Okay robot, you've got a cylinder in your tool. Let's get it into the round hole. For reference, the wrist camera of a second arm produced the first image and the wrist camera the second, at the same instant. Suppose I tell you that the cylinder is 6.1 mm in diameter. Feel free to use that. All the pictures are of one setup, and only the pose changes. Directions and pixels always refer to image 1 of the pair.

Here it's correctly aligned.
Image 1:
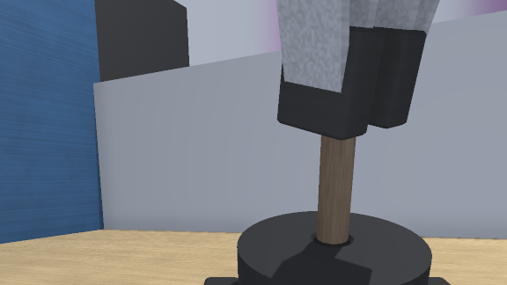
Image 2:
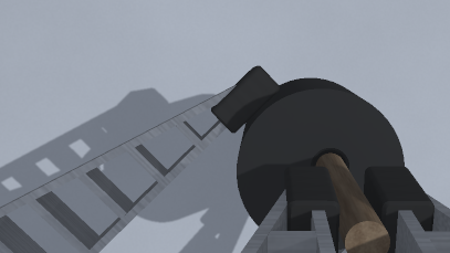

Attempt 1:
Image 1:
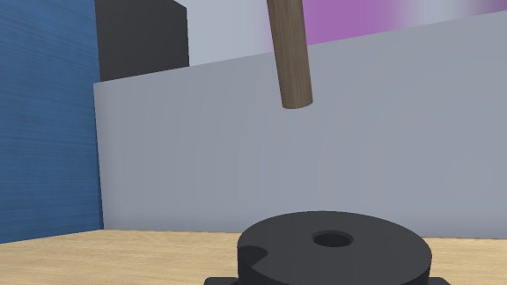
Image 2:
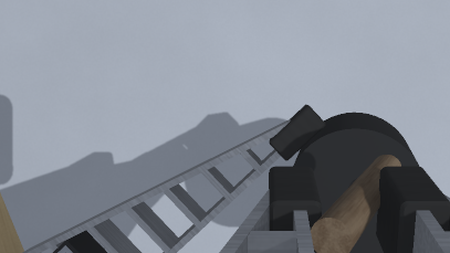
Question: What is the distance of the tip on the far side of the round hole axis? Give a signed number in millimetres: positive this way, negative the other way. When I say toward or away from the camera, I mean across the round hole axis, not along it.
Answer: 10.4

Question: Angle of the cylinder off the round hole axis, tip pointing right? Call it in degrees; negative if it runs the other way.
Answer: 8

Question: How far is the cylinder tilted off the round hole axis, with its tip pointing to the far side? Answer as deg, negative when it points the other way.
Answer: 12

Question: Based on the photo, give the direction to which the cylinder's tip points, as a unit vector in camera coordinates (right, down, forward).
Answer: [0.18, 0.82, 0.55]

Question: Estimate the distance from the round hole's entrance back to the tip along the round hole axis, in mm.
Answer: 23.9 mm

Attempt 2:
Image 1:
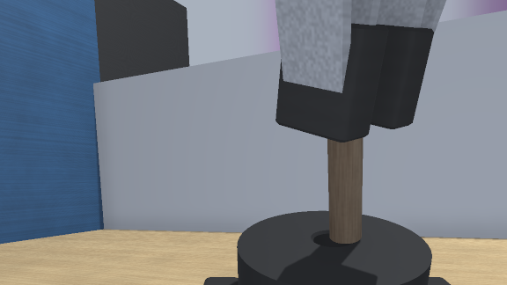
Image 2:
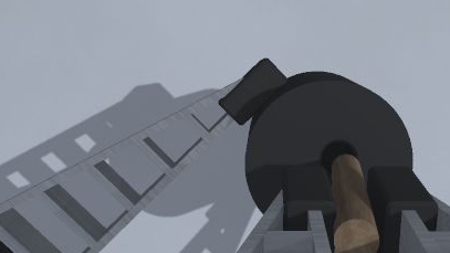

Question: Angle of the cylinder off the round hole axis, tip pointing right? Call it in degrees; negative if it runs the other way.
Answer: 4

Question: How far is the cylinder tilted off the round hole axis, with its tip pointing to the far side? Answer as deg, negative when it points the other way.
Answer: 5

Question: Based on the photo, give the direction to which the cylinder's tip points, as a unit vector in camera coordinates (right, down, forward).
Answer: [0.10, 0.88, 0.46]

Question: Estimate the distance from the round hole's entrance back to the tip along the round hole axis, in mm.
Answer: 0.5 mm
